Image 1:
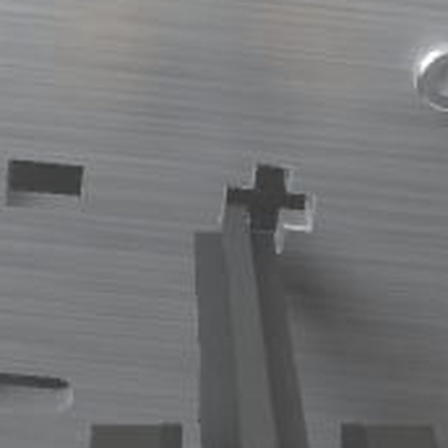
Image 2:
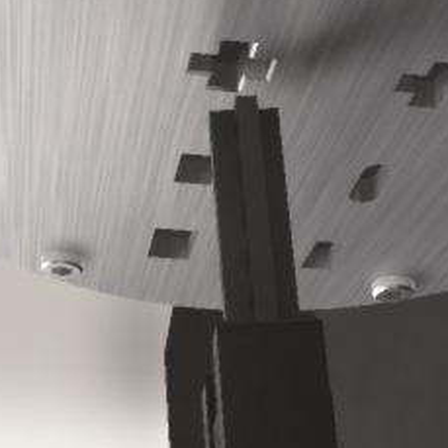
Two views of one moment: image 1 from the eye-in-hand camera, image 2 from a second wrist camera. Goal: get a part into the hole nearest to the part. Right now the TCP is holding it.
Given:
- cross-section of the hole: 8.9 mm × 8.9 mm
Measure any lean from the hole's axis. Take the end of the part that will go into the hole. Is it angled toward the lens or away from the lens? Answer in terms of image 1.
Toward the lens
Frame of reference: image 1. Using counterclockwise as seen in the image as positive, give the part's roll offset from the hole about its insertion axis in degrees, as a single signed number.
6
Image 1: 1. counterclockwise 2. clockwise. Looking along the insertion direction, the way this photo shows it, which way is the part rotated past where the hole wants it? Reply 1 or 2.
1
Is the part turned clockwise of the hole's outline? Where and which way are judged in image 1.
No.
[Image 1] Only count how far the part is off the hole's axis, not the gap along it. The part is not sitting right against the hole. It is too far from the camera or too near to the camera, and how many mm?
Too far from the camera, by 1.1 mm.
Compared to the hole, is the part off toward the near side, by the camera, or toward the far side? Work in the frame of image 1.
Toward the far side, 1.1 mm.
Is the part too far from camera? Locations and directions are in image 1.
Yes
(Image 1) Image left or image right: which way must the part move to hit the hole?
Image right
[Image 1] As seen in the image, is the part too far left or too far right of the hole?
Too far left
